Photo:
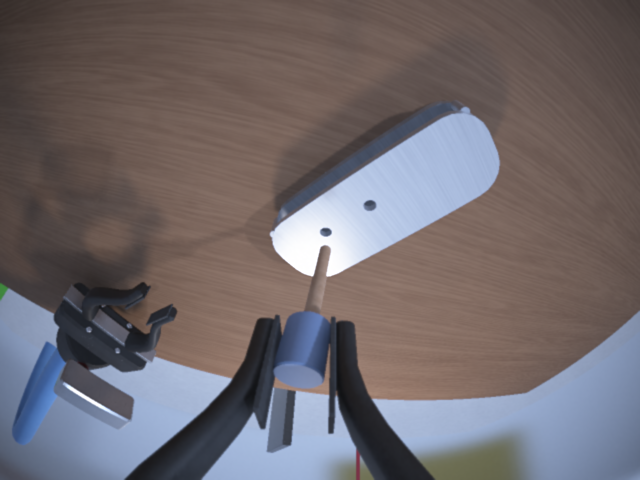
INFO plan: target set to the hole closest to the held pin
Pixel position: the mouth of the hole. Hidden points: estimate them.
[325, 232]
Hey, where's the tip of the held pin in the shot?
[325, 249]
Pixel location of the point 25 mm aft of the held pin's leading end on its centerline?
[317, 288]
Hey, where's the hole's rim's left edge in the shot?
[319, 232]
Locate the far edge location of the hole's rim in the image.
[325, 237]
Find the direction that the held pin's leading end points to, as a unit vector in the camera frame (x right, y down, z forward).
[0.14, -0.54, 0.83]
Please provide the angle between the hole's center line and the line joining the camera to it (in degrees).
40.0
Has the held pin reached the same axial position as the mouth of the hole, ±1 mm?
No
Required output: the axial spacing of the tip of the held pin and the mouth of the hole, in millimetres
22
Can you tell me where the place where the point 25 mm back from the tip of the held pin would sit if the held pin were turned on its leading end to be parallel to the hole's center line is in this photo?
[323, 295]
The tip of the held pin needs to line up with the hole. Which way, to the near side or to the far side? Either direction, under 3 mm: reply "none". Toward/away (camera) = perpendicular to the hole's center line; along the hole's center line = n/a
Far side
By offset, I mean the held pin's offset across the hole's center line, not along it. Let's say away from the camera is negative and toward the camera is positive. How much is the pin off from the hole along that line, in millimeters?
+9 mm
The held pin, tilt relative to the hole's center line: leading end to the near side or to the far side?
Far side
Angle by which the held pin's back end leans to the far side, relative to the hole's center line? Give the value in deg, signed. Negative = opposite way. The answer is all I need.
-8.3
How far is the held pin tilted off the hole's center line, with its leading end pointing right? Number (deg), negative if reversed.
5.8
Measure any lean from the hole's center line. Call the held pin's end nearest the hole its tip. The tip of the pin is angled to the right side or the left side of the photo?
It is angled to the right side.
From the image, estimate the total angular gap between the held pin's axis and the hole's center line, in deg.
10.1
